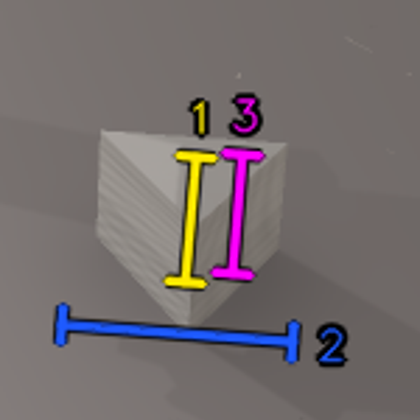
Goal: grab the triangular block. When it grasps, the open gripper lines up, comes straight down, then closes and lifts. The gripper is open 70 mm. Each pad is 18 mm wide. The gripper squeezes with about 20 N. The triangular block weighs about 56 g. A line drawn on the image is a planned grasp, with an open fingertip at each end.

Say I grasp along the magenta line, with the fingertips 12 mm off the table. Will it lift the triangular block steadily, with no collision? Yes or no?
No
